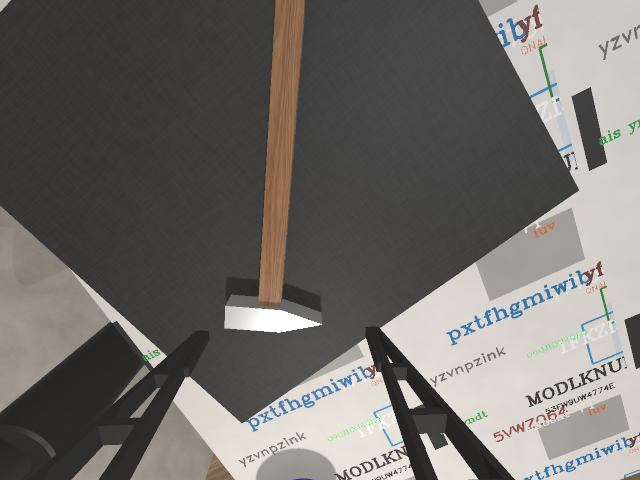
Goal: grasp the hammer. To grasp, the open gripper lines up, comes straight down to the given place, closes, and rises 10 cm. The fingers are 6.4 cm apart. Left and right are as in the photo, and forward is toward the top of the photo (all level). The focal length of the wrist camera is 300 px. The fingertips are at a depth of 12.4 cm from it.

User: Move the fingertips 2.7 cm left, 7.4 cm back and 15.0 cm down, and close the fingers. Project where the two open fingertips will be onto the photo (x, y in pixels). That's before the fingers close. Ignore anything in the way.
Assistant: (239, 313) and (306, 312)

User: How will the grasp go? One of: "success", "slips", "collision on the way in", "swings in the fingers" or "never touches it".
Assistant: collision on the way in

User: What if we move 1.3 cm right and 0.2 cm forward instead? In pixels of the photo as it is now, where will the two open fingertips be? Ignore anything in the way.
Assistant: (241, 329) and (396, 325)

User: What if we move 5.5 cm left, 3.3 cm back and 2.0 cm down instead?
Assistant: (117, 371) and (246, 367)

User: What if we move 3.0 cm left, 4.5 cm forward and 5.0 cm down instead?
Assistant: (173, 206) and (295, 204)
